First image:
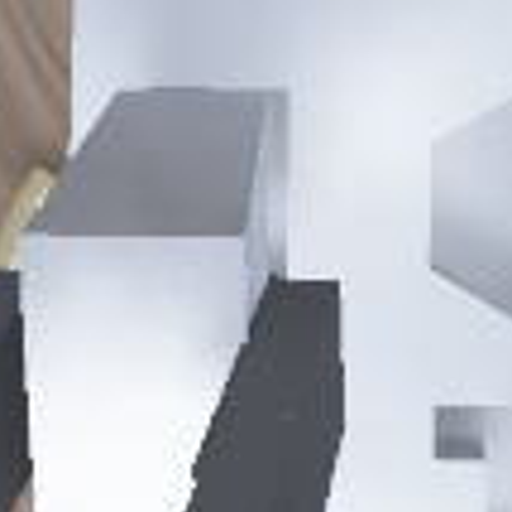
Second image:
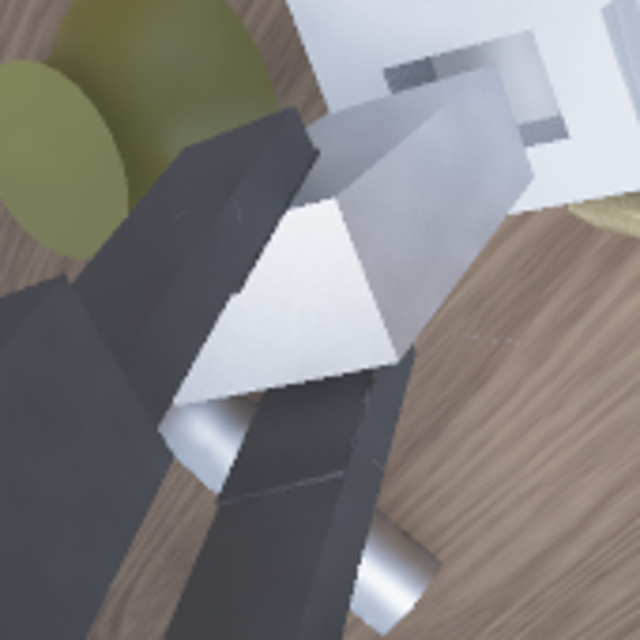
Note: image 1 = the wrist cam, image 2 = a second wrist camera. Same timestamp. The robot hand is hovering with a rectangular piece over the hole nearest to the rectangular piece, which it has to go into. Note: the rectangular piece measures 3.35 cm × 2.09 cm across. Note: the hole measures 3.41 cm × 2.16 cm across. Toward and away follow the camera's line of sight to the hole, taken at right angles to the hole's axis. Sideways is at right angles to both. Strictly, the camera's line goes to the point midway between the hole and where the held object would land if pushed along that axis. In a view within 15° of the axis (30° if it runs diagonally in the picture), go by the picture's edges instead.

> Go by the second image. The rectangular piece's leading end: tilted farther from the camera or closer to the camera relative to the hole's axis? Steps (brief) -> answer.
If it were straight, the rectangular piece would be seen about 37° from end-on
It's seen about 24° from end-on
Its rear end leans 37 - 24 = 13° closer to the camera, so its leading end points farther from the camera
Answer: farther
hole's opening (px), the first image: [217, 201]
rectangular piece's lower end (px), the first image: [194, 208]
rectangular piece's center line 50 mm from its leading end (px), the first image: [159, 329]
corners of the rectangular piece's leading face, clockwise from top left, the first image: [118, 88], [269, 90], [268, 323], [124, 321]
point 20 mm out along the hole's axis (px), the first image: [200, 208]
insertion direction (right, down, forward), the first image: [-0.10, -0.05, 0.99]
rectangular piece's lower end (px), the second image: [428, 145]
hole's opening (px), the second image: [473, 102]
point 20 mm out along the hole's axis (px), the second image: [423, 142]
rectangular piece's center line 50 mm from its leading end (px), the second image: [317, 246]
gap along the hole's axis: 19.0 mm
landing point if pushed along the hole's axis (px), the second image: [475, 107]
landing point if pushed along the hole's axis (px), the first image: [211, 201]
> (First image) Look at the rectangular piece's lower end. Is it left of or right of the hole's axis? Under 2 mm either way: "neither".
neither
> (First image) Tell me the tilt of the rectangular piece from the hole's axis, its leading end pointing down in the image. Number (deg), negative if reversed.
-12
